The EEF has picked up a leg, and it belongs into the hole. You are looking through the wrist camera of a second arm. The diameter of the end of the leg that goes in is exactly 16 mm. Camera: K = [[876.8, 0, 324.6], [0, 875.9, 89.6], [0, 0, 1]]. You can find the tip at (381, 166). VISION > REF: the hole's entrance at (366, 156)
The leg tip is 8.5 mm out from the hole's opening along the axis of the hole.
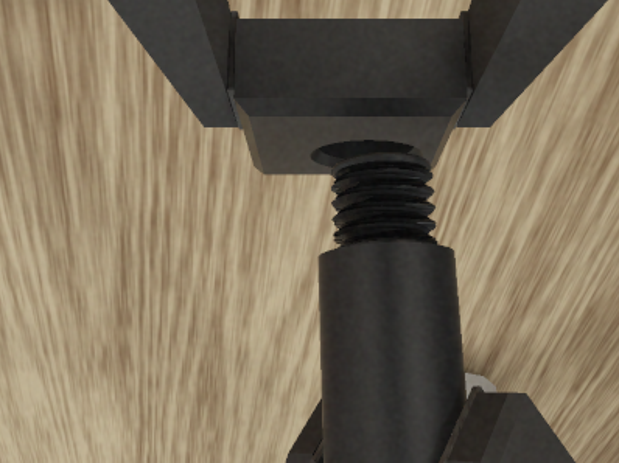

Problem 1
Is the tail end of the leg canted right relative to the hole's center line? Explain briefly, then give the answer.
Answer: Tip at (381, 166)
30 mm back along its center line: (392, 368)
If it were straight, that would be at (385, 369)
The difference has a component of 6.5 px right
At about 7.02 px/mm, that's 6.5 / 7.02 = 0.9 mm
Its tail end leans asin(0.9 / 30) = 2° that way, so its tip points left
Final answer: yes

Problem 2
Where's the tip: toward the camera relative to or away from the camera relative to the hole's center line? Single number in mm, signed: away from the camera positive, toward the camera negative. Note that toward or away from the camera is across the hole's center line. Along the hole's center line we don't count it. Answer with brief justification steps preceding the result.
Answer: Tip at (381, 166), hole at (366, 156)
Gap along the axis ≈ 8.5 mm
Pushed straight in, it lands at (379, 113)
Its miss has a component of 42.0 px toward the camera
Scale that way ≈ 1.68 px/mm
Offset = 42.0 / 1.68 = 25.0 mm
Final answer: -25.0
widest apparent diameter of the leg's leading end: 94 px
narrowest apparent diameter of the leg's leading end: 26 px
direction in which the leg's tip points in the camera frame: [-0.03, -0.93, 0.36]
